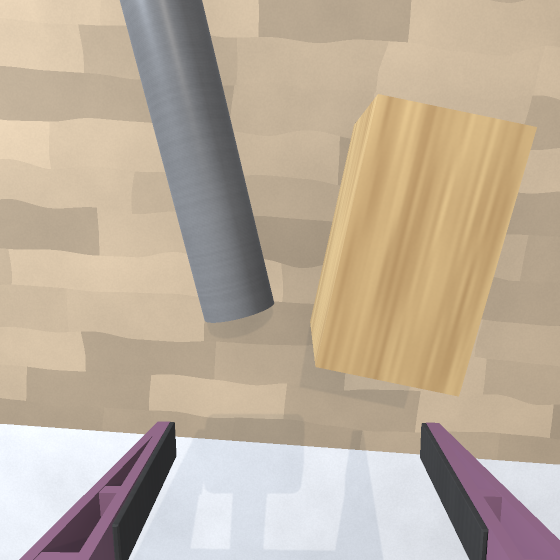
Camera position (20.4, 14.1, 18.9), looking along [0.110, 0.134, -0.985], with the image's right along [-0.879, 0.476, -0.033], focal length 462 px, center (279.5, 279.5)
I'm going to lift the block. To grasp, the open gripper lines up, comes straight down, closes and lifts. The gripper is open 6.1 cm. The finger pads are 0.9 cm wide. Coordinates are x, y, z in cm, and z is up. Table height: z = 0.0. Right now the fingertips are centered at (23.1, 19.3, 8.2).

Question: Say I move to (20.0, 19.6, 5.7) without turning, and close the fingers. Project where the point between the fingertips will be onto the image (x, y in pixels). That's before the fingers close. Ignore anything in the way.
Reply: (395, 359)

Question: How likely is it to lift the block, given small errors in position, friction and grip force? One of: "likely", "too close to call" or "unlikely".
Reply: unlikely
